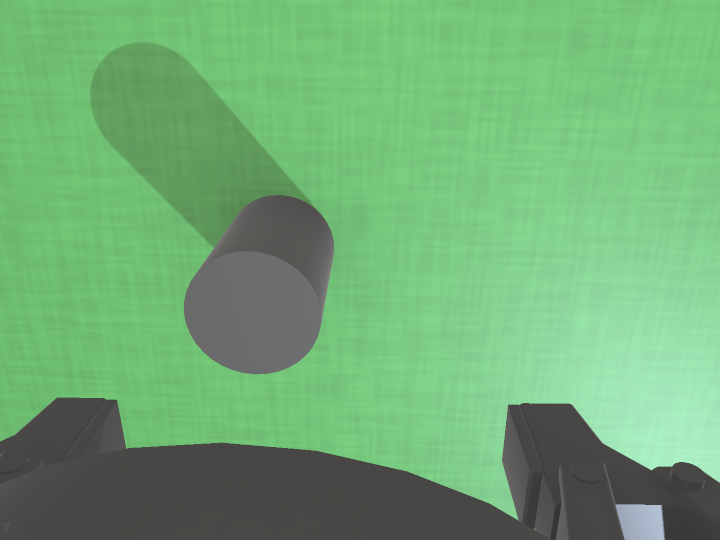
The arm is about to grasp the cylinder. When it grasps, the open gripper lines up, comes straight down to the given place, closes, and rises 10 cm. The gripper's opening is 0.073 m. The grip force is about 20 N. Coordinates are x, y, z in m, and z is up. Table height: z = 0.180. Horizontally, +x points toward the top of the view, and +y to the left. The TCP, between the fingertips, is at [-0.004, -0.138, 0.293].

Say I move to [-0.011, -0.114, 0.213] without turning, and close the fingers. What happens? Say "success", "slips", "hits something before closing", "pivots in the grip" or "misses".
success

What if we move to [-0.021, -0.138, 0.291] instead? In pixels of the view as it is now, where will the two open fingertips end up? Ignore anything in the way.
[138, 490] and [495, 496]

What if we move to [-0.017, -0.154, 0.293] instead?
[215, 481] and [582, 487]
